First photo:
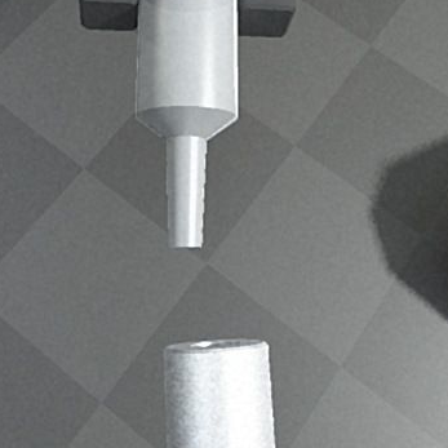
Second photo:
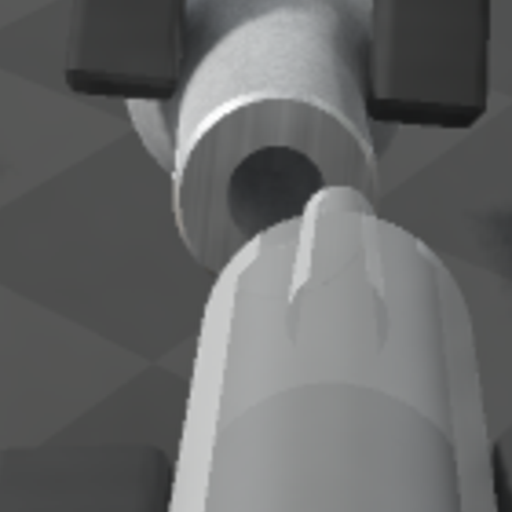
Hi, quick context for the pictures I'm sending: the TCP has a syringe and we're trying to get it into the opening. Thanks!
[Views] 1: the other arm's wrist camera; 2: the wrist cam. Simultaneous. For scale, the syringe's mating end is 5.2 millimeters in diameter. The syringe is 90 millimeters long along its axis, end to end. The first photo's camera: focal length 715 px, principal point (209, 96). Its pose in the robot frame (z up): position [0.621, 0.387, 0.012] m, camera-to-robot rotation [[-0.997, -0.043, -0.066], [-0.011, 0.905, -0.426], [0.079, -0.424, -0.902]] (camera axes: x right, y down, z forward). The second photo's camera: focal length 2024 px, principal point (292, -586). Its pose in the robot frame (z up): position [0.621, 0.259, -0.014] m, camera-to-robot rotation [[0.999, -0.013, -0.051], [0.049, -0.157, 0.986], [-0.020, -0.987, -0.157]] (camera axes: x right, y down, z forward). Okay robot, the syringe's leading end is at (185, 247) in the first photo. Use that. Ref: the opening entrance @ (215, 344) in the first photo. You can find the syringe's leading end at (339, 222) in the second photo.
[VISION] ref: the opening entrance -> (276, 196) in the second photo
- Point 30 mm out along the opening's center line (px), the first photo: (202, 112)
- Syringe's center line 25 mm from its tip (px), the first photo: (187, 57)
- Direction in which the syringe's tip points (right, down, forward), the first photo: [0.00, 0.97, -0.25]
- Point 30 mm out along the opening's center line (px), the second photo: (289, 416)
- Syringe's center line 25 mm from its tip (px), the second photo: (335, 429)
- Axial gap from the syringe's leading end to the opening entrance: 12 mm
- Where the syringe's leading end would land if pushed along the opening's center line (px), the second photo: (329, 152)
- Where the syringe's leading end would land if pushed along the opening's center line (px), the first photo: (189, 347)
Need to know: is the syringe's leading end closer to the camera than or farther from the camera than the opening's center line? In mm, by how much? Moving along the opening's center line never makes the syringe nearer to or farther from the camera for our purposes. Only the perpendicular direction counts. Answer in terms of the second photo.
Closer, 2 mm
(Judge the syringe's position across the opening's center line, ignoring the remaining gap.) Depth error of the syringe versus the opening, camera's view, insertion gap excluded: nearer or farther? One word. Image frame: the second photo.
nearer
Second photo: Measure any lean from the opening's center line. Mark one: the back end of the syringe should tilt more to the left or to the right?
right
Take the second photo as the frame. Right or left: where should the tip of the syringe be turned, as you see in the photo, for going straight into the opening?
left
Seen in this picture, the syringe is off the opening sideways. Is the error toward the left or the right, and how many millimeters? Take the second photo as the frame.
Toward the right, 4 mm
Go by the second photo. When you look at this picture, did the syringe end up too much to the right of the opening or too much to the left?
right
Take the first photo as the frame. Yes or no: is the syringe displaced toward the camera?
Yes
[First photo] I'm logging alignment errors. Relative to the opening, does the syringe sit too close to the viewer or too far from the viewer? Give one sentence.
It sits too close to the viewer.
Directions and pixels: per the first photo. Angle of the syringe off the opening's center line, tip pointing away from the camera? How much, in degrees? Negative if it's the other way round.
0
